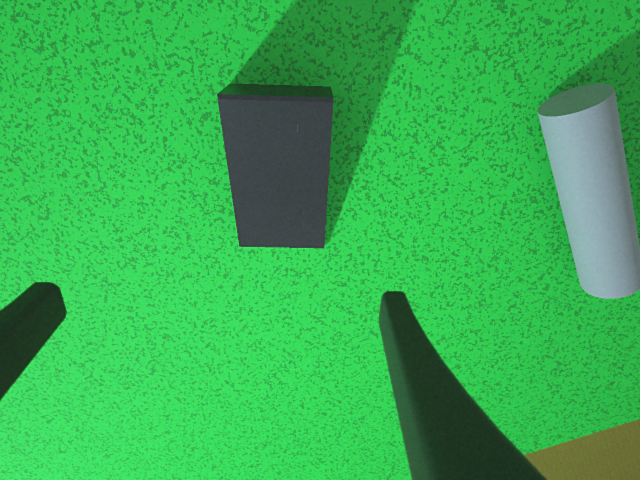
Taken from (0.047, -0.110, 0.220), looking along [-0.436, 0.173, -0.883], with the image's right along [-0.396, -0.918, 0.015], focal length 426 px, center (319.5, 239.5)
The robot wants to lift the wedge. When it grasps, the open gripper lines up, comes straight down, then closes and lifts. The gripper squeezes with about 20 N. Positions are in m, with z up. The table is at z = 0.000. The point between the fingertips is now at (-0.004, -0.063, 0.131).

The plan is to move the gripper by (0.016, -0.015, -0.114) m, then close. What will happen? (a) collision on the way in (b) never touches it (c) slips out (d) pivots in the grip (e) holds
e

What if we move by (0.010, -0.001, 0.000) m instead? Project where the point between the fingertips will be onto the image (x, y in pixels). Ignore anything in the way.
(206, 270)

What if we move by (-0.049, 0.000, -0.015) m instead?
(303, 386)

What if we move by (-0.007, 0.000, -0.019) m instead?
(246, 281)
